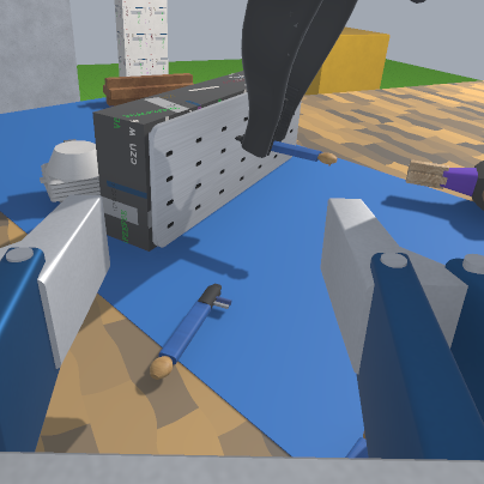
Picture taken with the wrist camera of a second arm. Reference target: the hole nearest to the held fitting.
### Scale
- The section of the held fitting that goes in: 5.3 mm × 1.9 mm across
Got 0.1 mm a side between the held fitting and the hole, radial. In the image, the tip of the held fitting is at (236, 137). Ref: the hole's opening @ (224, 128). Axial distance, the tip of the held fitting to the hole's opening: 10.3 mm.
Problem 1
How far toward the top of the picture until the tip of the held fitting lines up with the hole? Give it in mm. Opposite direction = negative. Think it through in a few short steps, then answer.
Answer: Tip at (236, 137), hole at (224, 128)
Gap along the axis ≈ 10.3 mm
Pushed straight in, it lands at (221, 134)
Its miss has a component of 5.7 px toward the bottom of the picture
Scale that way ≈ 1.67 px/mm
Offset = 5.7 / 1.67 = 3.4 mm
=> 3.4
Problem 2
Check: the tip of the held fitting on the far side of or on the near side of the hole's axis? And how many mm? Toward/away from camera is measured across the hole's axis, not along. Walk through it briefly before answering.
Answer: Tip at (236, 137), hole at (224, 128)
Gap along the axis ≈ 10.3 mm
Pushed straight in, it lands at (221, 134)
Its miss has a component of 1.4 px to the near side
Scale that way ≈ 0.8 px/mm
Offset = 1.4 / 0.8 = 1.7 mm
=> 1.7 mm to the near side
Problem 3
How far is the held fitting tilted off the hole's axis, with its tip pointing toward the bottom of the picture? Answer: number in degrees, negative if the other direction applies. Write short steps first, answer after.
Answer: Tip at (236, 137)
50 mm back along its center line: (315, 155)
If it were straight, that would be at (315, 155)
The difference has a component of 0.0 px toward the top of the picture
At about 1.85 px/mm, that's 0.0 / 1.85 = 0.0 mm
Its back end leans asin(0.0 / 50) = 0° that way
=> 0
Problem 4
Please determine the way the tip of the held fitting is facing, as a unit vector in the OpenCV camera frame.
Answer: [-0.86, -0.27, 0.43]
